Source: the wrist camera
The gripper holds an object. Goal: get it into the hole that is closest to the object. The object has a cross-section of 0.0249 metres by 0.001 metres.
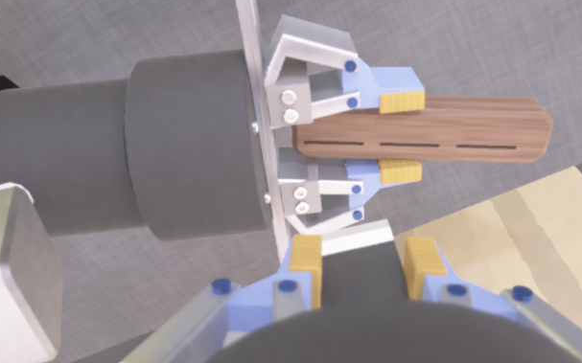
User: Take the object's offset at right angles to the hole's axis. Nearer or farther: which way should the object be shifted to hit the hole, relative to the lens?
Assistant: Farther
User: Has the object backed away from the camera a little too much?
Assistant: No
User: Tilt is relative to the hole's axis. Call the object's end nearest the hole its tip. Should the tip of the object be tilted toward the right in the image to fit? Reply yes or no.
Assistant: yes
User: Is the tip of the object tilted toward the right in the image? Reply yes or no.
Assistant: no
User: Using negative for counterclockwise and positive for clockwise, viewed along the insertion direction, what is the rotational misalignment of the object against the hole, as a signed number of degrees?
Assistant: -12.5°
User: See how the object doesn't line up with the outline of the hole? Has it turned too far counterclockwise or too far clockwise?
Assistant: counterclockwise
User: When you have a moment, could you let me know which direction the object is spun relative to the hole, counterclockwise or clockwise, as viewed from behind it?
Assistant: Counterclockwise
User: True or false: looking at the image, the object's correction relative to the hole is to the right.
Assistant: False
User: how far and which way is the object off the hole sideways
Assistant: 5.7 mm right
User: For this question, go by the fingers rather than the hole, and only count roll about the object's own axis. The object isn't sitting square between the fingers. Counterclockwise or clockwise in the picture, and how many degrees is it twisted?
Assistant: Counterclockwise, 12.5°
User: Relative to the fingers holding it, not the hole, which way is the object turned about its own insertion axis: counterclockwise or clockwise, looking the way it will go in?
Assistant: Counterclockwise
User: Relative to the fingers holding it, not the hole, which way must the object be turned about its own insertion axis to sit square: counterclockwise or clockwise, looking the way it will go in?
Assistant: Clockwise
